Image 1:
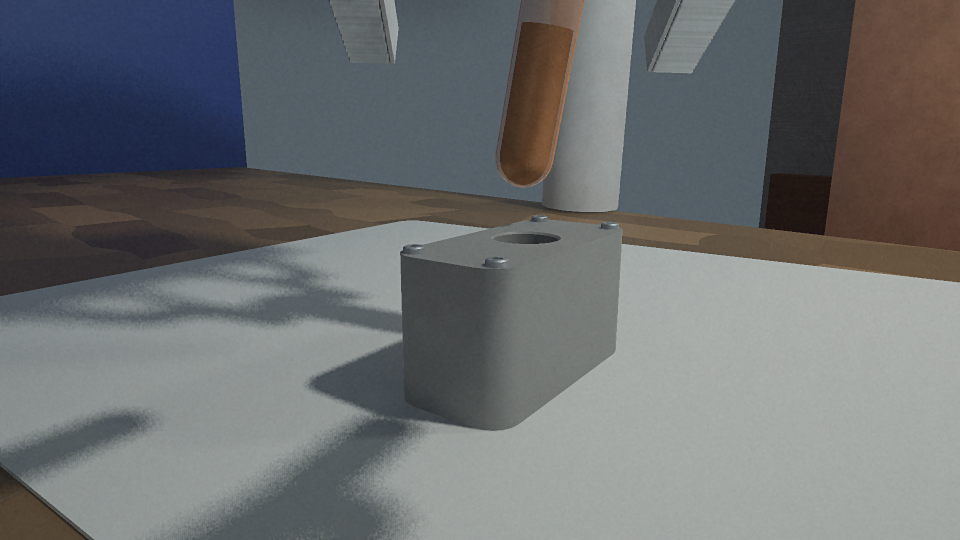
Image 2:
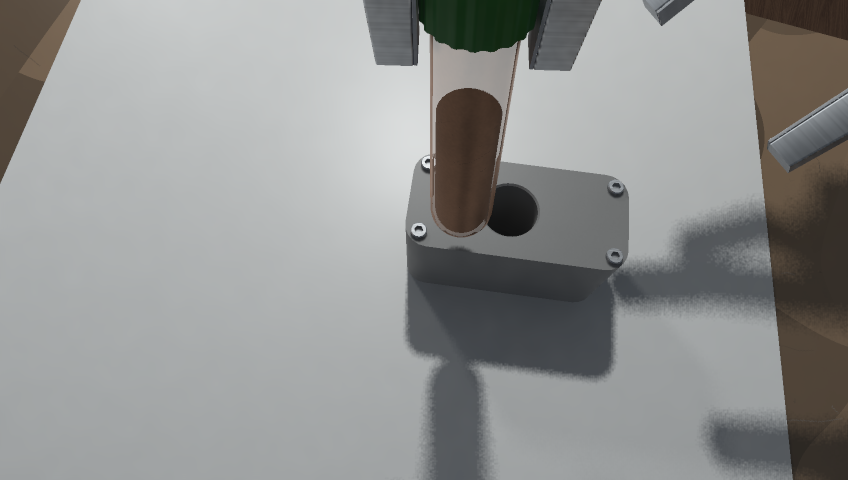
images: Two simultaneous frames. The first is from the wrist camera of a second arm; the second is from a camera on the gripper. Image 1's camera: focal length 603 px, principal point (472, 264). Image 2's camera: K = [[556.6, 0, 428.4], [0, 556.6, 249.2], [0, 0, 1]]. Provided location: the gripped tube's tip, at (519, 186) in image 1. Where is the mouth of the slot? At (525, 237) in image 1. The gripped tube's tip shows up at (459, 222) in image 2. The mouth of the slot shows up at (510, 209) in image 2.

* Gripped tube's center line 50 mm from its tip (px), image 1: (545, 40)
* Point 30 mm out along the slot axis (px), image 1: (527, 144)
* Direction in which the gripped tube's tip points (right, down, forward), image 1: [-0.16, 0.95, 0.27]
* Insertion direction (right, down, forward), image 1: [0.00, 0.97, 0.22]
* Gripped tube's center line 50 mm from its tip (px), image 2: (468, 123)
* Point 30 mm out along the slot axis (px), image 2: (524, 172)
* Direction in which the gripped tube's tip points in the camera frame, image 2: [0.00, 0.50, 0.87]
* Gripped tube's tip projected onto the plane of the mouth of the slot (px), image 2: (457, 238)
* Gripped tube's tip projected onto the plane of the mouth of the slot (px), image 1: (518, 225)
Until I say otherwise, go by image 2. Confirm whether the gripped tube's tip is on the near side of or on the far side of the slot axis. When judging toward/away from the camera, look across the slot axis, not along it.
Near side
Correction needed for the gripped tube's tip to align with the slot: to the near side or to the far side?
Far side
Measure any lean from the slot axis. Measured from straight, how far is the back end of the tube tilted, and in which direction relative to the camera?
8°, away from the camera
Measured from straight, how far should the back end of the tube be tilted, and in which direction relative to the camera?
8°, toward the camera
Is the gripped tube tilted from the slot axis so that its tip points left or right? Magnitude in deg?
Right, 4°
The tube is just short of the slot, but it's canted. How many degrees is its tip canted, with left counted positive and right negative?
-4°
